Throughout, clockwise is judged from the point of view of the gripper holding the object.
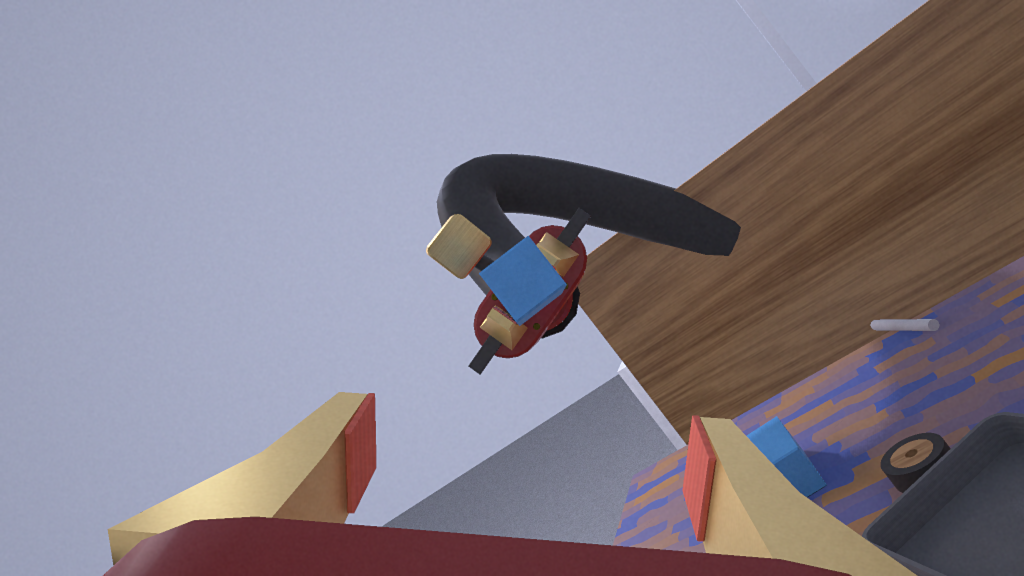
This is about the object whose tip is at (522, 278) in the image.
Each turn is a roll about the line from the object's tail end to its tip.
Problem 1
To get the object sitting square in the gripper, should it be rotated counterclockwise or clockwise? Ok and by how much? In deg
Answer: Clockwise, 17 degrees
